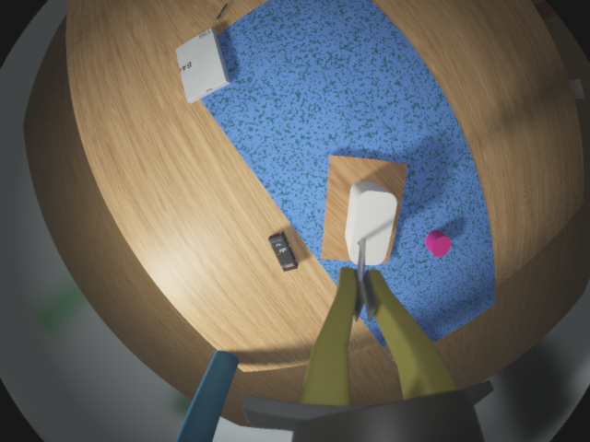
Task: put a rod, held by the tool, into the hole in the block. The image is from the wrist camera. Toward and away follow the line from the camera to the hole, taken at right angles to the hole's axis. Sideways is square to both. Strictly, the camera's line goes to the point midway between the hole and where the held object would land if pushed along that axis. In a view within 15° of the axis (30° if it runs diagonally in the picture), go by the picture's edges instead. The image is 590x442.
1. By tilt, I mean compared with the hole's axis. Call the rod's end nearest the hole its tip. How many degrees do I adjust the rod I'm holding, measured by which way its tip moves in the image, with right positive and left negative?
-9°
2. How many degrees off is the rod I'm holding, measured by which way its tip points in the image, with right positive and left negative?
9°
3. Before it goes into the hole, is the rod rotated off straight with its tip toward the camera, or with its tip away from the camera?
It's rotated with its tip away from the camera.
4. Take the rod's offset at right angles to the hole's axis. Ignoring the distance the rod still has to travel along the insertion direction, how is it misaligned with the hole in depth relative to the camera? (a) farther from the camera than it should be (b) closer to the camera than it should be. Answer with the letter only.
b
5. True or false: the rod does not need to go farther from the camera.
False
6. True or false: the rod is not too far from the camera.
True
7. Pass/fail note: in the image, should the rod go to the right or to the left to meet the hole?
To the left
